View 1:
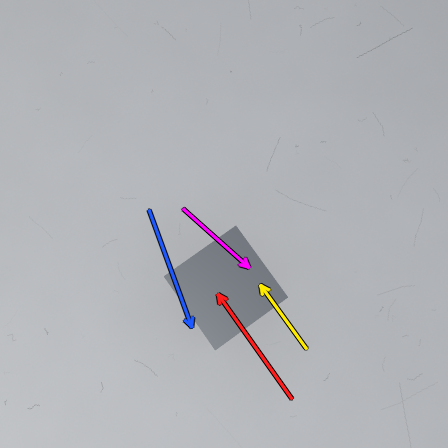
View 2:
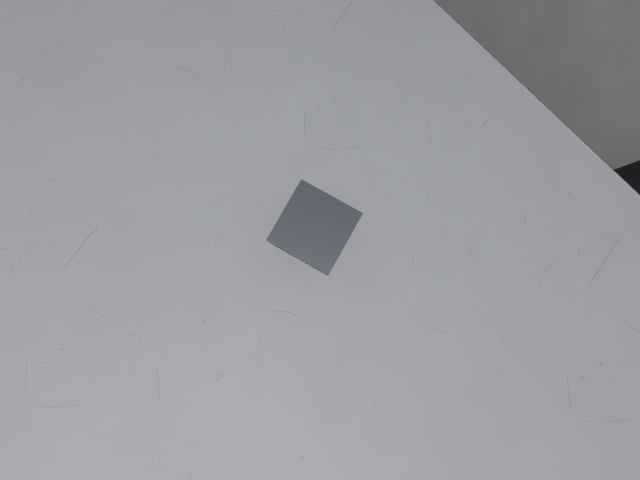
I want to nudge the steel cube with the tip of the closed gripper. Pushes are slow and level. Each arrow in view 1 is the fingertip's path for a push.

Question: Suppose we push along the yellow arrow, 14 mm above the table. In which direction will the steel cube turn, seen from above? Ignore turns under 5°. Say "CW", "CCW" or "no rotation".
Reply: CCW
